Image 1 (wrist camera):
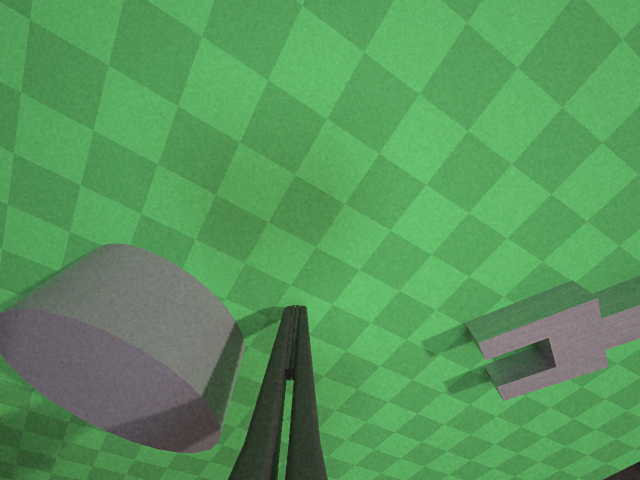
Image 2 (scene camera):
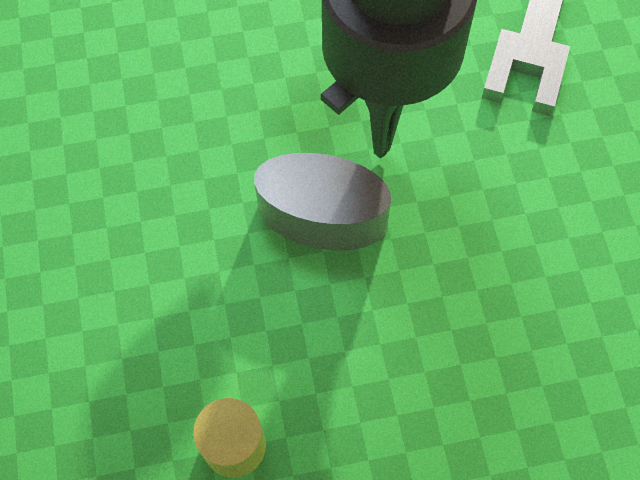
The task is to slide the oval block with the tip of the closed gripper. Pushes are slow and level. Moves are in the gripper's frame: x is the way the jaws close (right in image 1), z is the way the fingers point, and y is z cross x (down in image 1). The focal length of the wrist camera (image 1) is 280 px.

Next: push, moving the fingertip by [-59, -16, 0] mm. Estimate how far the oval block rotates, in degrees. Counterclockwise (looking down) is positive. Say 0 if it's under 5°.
30

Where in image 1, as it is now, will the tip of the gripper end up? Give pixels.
[147, 285]

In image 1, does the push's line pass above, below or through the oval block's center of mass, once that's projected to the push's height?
Above it

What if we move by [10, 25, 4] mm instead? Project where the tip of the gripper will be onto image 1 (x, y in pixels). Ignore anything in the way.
[322, 344]

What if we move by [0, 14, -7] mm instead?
[297, 347]
